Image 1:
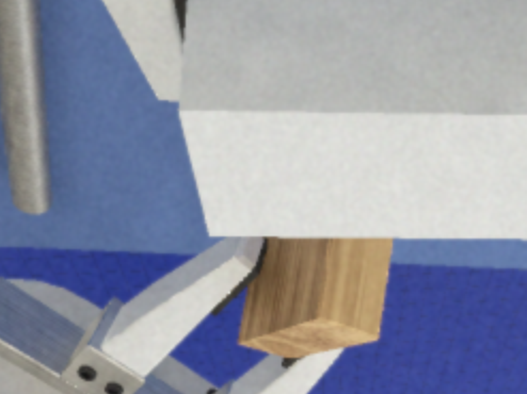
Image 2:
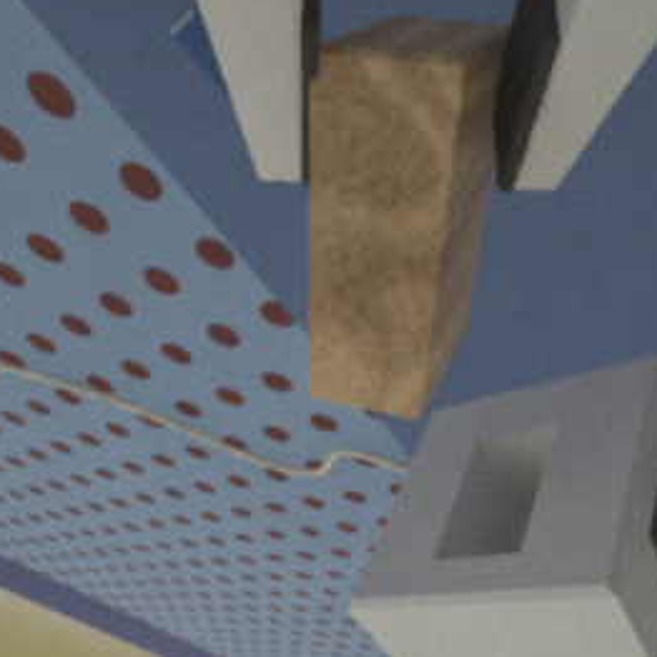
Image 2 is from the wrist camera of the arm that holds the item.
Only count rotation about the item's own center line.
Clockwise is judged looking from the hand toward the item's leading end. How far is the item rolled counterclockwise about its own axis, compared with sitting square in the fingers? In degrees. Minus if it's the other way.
-20

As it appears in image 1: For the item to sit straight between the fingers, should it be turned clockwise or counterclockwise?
clockwise

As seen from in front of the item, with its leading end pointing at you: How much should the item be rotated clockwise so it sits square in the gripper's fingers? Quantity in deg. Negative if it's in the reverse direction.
+20

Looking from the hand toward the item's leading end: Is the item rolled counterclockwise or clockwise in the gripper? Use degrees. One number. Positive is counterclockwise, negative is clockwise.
-20
